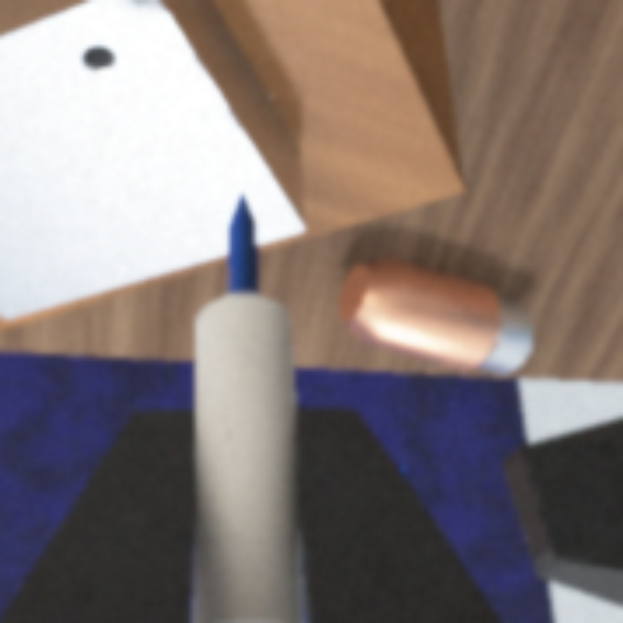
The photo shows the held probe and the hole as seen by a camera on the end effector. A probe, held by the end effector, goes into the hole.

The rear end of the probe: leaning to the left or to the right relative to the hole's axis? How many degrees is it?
0 degrees
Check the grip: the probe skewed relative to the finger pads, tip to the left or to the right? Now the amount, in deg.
0 degrees
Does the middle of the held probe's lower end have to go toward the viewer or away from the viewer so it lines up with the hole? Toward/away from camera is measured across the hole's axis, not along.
Toward
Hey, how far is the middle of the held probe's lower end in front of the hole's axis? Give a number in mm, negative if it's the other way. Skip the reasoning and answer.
-15
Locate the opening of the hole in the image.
[99, 59]
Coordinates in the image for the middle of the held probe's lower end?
[242, 191]
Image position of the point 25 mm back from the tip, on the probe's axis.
[244, 355]
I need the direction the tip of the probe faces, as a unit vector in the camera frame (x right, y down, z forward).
[-0.01, -0.85, 0.53]
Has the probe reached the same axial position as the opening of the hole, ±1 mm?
No
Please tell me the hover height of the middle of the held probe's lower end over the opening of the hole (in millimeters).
6
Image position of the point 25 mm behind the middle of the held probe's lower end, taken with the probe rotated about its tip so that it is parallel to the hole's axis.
[244, 355]
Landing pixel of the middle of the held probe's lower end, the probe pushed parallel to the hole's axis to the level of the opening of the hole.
[241, 154]
